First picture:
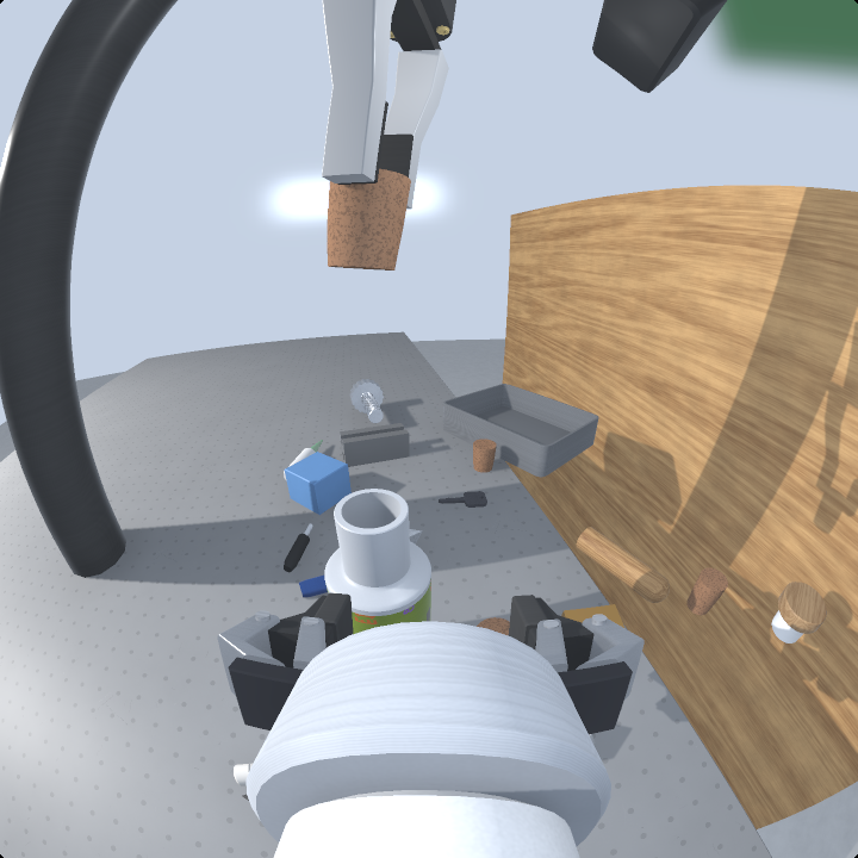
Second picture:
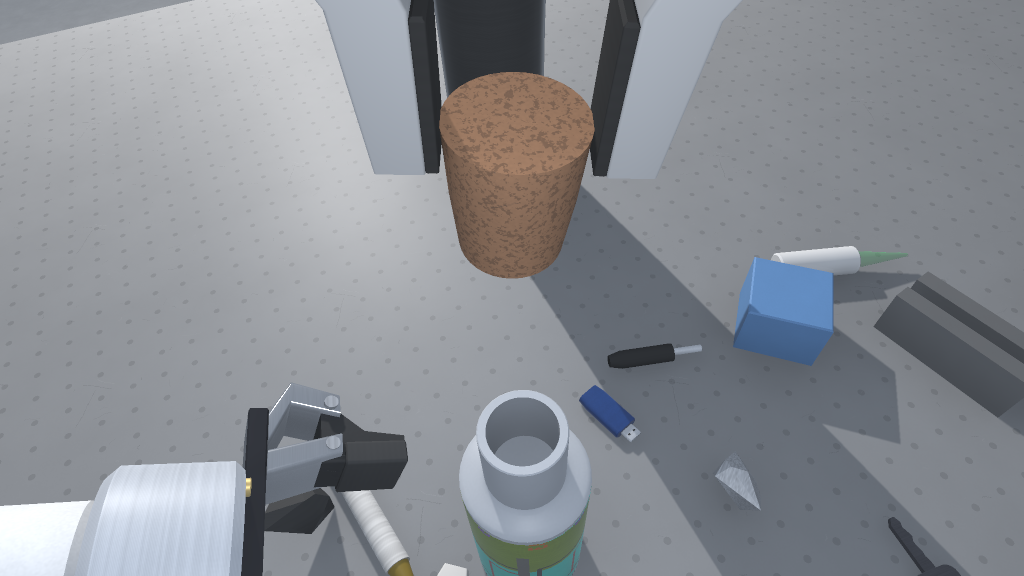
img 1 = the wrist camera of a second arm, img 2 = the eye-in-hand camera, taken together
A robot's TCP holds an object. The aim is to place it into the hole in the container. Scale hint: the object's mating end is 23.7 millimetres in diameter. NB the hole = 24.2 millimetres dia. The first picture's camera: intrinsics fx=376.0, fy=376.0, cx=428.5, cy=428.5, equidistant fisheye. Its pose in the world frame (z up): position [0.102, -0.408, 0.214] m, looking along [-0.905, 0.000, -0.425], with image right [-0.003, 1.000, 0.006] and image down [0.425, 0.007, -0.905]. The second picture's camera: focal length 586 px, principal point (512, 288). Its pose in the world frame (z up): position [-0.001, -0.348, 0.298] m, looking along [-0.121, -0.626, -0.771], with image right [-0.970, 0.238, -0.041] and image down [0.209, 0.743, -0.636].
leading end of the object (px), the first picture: (361, 268)
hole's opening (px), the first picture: (371, 509)
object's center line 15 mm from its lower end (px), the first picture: (365, 221)
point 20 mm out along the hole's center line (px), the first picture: (367, 466)
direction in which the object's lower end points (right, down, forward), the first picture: [-0.10, 0.92, 0.37]
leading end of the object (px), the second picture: (510, 236)
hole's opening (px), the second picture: (522, 430)
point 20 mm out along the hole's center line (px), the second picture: (520, 400)
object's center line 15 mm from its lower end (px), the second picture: (513, 183)
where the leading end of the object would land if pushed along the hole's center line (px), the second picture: (522, 435)
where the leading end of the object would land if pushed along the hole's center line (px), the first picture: (374, 509)

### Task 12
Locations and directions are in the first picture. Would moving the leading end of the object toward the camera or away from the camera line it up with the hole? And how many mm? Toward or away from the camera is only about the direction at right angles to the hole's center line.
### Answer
away, 0.6 mm

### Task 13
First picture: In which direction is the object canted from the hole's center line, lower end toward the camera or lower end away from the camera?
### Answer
toward

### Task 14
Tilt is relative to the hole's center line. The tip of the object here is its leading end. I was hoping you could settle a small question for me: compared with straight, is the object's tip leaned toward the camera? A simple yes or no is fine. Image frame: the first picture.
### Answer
Yes

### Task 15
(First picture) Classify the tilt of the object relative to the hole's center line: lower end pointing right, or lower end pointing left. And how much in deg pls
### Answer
left, 6°

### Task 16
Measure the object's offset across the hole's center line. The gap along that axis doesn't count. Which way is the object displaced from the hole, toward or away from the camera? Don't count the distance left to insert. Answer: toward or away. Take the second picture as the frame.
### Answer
toward

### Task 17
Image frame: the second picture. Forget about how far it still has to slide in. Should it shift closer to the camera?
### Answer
No

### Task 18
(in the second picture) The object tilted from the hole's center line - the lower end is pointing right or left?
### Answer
left

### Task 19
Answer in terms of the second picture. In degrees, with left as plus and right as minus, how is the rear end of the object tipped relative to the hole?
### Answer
-4°
